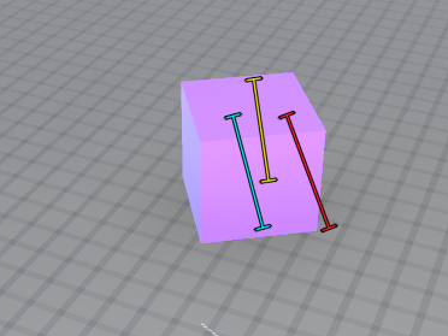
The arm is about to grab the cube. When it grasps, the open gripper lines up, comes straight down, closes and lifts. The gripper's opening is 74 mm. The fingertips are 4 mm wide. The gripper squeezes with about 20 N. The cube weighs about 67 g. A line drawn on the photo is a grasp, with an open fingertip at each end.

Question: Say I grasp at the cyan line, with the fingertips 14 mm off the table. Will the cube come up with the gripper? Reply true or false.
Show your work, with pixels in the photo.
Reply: Open fingertips: [232, 115] and [262, 227]
Way in: clear.
The fingers overlap it by 29 mm from their tips.
Width at the pads: 42 mm
Once gripped, the pads press on it head-on.
Weight: about 67 g
Center of mass: [248, 155], 0 mm horizontally from the middle of where it's gripped
The pads can hold that.
Answer: true
